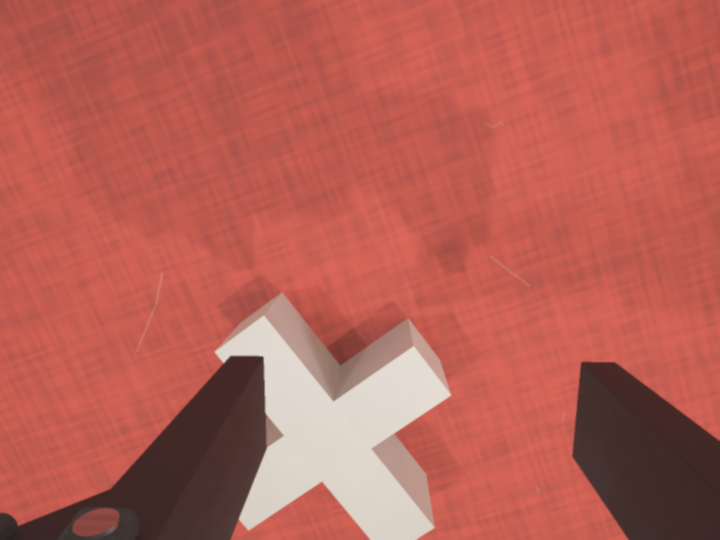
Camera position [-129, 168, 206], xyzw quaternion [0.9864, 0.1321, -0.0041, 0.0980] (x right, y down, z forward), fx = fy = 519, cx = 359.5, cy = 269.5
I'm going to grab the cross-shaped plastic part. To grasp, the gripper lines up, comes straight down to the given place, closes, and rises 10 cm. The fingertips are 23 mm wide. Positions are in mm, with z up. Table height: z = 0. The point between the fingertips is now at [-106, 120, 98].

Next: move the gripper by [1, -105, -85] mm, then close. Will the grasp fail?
Yes.

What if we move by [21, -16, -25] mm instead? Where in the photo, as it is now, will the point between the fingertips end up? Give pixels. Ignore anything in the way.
[469, 437]

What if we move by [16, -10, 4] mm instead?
[477, 477]

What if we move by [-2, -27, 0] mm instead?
[376, 508]

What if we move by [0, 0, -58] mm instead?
[405, 328]

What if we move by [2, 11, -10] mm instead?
[438, 347]

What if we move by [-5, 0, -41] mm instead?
[391, 340]

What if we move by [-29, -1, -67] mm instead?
[323, 301]

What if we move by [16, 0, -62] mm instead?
[451, 336]
